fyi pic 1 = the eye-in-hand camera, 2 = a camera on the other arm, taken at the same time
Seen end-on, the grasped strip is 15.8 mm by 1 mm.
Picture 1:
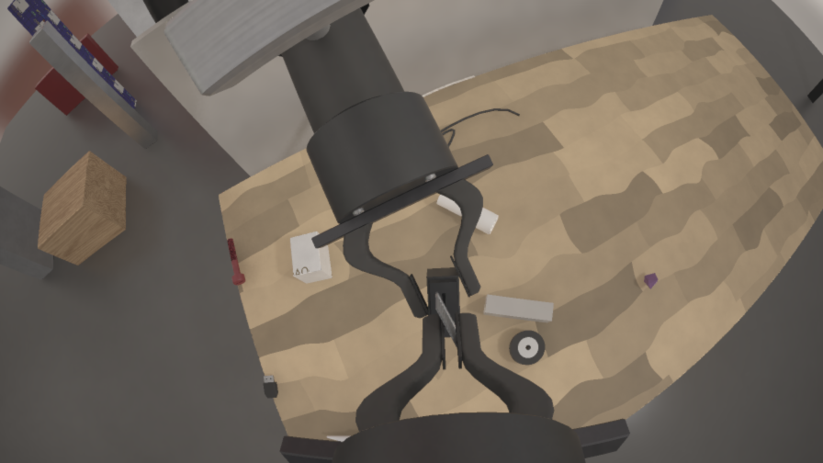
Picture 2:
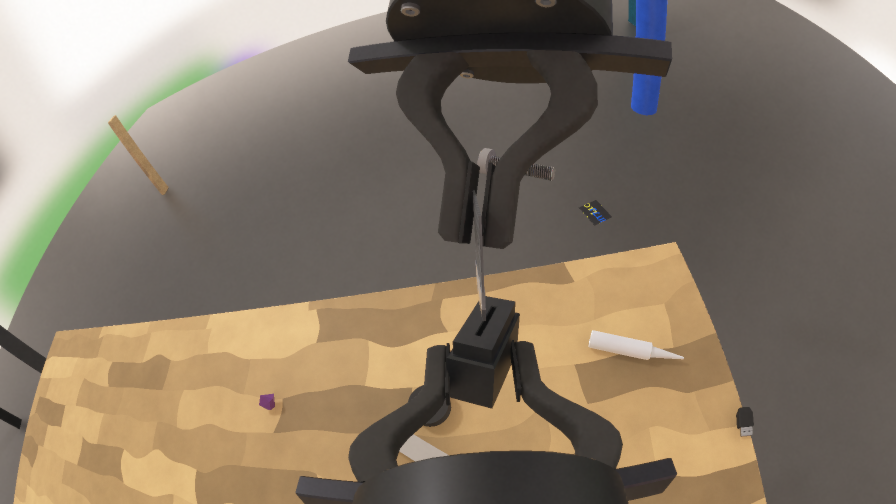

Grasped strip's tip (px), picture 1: (445,308)
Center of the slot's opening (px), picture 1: (444,310)
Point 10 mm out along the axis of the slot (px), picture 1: (444,318)
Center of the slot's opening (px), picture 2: (486,320)
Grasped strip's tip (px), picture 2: (481,302)
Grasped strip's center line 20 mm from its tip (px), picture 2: (478,244)
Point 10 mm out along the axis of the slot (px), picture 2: (487,293)
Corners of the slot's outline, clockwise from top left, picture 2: (492,306), (496,306), (480,335), (475,334)
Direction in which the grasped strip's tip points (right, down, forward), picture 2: [0.08, 0.85, 0.52]
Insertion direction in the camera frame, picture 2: [0.04, 0.90, 0.44]
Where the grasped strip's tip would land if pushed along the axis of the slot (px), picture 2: (480,328)
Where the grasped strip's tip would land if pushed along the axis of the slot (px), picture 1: (444,301)
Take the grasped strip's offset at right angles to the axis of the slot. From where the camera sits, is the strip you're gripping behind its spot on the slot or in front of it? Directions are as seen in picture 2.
In front
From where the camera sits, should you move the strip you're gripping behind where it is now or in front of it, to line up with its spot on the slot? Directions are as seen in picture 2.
Behind
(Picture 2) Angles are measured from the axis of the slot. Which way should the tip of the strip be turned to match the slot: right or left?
Left
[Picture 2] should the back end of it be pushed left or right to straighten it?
right
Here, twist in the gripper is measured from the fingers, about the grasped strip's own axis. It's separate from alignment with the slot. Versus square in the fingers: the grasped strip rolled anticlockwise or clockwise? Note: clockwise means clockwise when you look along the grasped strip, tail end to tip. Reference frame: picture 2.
Anticlockwise
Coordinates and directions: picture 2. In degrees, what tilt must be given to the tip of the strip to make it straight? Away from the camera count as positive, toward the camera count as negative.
-6°
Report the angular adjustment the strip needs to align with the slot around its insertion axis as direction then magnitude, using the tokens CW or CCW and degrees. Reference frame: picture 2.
CW 25
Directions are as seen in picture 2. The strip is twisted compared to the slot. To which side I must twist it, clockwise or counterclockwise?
Clockwise
